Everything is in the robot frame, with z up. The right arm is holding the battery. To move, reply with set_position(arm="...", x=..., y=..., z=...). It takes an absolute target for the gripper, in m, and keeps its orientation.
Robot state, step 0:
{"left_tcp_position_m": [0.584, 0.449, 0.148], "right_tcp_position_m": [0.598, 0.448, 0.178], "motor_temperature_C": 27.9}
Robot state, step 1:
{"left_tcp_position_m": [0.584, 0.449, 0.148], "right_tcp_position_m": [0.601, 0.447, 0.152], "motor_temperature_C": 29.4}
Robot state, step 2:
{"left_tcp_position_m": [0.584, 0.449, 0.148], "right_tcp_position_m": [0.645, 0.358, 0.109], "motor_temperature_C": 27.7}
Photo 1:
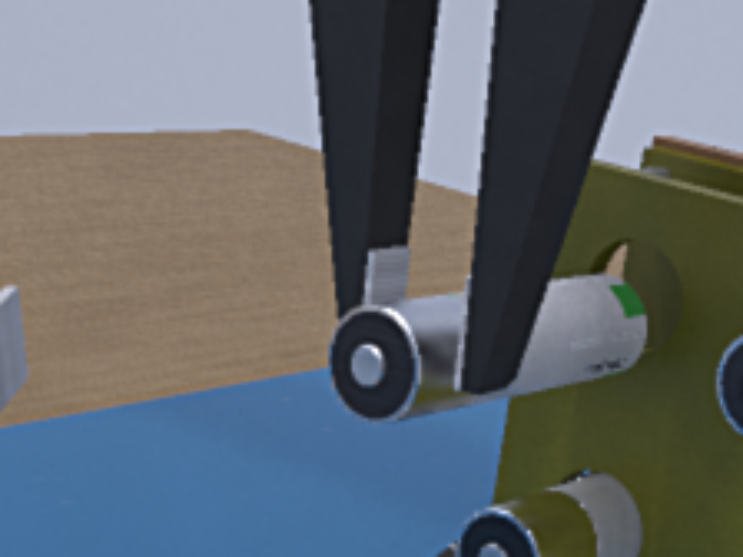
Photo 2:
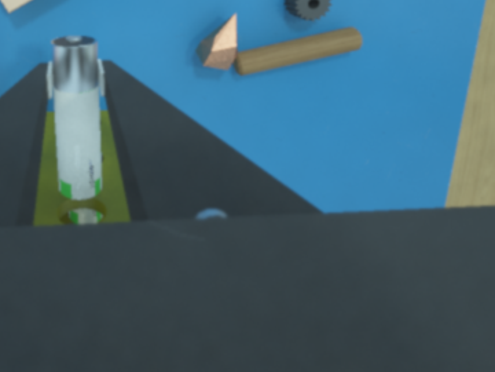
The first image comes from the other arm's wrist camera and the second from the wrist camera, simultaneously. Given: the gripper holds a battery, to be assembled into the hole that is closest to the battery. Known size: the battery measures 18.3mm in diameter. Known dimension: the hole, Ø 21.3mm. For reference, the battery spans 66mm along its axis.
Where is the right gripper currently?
[0.645, 0.358, 0.109]
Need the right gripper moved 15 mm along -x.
set_position(arm="right", x=0.630, y=0.358, z=0.109)
